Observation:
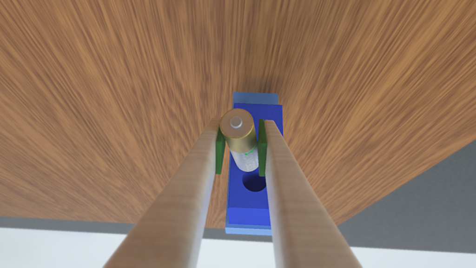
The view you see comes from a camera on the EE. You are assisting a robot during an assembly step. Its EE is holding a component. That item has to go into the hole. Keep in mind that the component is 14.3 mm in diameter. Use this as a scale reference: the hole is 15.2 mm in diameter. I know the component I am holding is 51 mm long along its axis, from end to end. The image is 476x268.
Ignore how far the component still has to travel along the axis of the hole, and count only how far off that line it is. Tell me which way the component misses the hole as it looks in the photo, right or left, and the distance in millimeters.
Left, 5.4 millimeters
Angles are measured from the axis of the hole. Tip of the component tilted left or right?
Right
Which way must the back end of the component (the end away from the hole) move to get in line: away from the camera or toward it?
Away from the camera
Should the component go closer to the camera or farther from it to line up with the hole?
Closer
